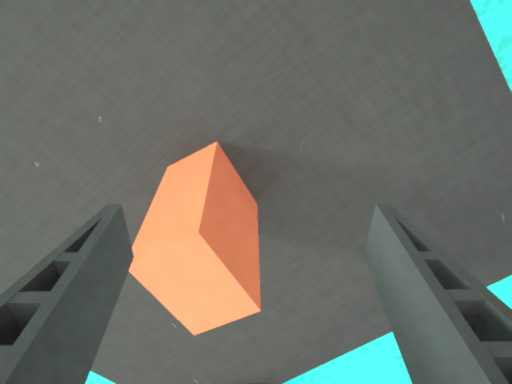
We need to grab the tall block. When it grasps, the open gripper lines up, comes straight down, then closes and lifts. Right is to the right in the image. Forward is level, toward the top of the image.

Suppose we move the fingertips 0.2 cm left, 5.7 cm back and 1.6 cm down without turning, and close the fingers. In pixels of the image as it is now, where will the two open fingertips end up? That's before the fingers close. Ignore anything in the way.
[163, 320] and [326, 319]

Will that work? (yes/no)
no

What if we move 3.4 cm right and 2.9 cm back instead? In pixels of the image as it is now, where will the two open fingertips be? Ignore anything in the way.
[253, 303] and [458, 302]

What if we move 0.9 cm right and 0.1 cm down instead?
[160, 227] and [399, 227]
